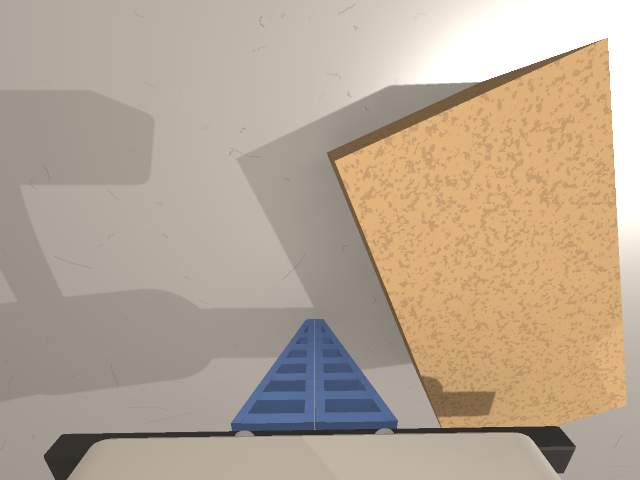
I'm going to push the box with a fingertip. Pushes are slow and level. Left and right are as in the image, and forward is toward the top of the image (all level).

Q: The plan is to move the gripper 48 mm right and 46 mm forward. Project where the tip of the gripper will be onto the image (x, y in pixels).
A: (439, 226)

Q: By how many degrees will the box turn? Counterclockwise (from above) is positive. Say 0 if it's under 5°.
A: -23

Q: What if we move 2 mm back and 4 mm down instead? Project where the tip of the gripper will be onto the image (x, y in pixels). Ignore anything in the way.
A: (314, 325)
